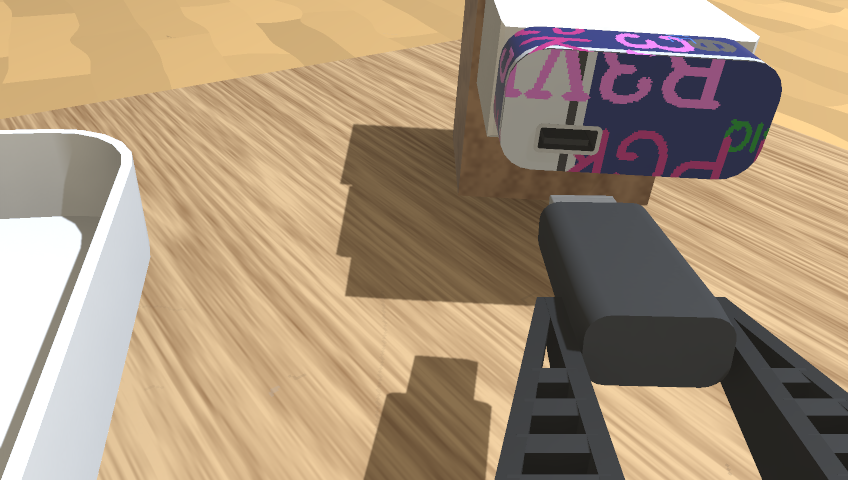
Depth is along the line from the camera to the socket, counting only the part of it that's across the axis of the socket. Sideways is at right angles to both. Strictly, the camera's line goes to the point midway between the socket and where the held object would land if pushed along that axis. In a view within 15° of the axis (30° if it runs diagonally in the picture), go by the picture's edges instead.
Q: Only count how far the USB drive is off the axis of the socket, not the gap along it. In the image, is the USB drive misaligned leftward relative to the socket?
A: Yes
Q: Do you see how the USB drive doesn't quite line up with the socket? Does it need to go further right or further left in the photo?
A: It needs to go further right.
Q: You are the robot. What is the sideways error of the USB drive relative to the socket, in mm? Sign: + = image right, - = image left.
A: -2.7 mm
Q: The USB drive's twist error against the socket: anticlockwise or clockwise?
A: The twist error is anticlockwise.
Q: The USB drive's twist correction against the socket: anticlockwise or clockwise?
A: The twist correction is clockwise.
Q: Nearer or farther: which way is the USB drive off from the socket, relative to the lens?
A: Farther
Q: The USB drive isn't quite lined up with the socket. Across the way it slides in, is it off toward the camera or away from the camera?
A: away
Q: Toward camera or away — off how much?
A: 4.0 mm away from the camera.
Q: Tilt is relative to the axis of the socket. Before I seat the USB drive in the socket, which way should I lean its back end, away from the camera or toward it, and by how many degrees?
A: Away from the camera, by 11 degrees.
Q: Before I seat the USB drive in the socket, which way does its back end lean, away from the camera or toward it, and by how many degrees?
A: Toward the camera, by 11 degrees.
